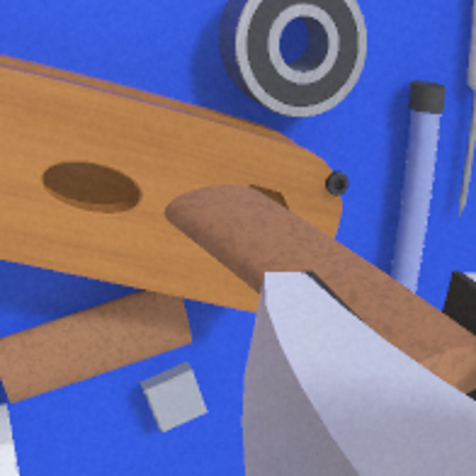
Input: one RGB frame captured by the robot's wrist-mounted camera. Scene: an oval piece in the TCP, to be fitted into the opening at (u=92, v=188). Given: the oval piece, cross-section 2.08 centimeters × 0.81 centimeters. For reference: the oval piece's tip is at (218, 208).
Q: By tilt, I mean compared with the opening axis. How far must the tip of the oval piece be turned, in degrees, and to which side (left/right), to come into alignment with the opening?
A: 13 degrees, right
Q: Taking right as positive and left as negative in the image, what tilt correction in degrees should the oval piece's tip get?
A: 13°
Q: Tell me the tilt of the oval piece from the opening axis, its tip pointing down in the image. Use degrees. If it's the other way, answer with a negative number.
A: -2
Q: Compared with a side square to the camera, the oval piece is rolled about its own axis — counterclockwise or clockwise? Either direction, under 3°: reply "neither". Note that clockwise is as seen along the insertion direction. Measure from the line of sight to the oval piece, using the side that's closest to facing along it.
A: counterclockwise
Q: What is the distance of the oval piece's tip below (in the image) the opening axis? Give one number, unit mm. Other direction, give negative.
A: -13.1
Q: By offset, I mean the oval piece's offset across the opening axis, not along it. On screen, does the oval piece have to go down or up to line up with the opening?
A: Down
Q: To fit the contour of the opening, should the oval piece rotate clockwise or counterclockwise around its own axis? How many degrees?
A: clockwise, 12°
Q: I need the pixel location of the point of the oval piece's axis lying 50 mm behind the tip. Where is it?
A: (425, 361)
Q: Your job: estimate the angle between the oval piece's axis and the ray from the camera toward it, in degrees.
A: 40°
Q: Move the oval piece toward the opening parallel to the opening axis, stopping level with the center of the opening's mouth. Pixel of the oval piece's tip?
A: (139, 133)
